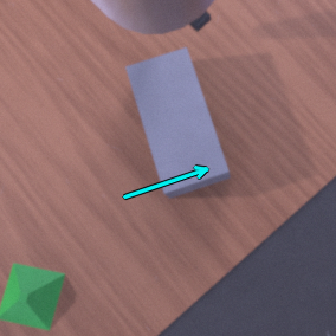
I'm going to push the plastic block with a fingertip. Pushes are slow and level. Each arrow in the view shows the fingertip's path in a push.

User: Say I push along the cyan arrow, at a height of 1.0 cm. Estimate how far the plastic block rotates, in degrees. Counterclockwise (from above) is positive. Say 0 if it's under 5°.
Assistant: 30

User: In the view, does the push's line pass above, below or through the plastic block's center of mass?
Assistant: Below it

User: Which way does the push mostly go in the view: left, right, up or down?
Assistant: right

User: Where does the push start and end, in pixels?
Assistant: From [125, 196] to [206, 169]
